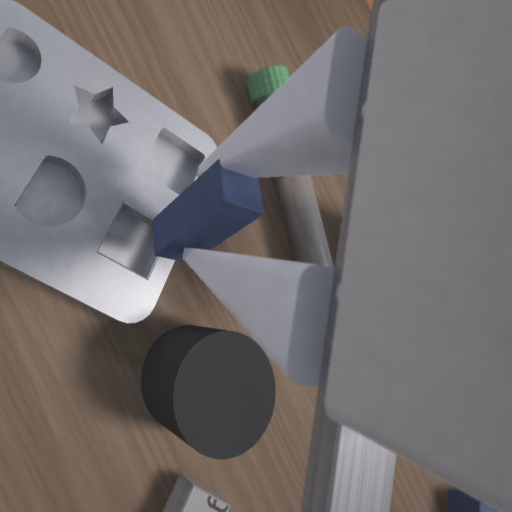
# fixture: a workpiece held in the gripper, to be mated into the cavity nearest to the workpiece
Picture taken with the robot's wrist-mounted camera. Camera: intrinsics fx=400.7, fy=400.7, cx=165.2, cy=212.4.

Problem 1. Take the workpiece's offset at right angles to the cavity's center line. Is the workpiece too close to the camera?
No.
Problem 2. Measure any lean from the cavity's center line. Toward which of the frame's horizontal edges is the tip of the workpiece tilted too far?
Toward the bottom edge
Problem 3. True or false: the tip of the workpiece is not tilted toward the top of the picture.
True
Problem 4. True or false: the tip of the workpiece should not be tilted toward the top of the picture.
False
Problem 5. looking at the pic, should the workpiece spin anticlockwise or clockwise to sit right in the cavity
clockwise
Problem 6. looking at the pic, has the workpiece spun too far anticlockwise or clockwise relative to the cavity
anticlockwise
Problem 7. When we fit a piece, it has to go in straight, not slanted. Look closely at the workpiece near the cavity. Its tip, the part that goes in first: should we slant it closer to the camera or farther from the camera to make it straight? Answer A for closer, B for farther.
B
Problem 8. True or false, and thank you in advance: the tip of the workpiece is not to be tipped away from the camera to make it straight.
False
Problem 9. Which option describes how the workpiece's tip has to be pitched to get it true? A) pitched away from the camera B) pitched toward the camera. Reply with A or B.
A
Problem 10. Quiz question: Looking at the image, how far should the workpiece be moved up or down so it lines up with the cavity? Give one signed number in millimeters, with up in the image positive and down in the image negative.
+4.5 mm
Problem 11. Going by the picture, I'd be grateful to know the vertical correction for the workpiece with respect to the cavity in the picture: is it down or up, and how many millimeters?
Up, 4.5 mm
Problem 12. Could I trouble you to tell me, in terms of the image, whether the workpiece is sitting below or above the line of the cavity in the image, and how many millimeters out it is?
Below, 4.5 mm
